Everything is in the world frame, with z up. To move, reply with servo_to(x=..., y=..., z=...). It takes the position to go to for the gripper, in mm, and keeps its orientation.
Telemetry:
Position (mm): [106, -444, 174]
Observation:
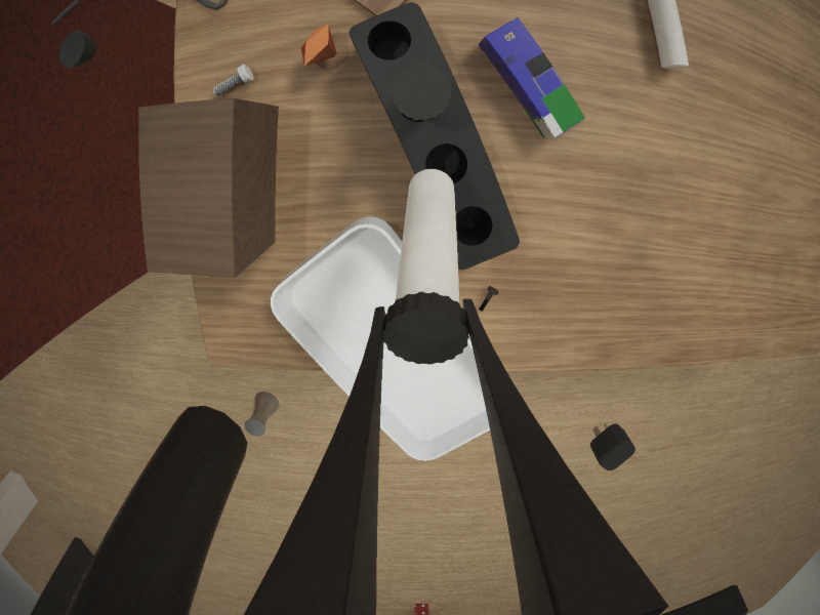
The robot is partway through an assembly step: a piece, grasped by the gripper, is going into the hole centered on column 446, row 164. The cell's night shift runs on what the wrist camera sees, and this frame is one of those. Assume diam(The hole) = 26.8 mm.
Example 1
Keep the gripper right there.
servo_to(x=106, y=-444, z=174)
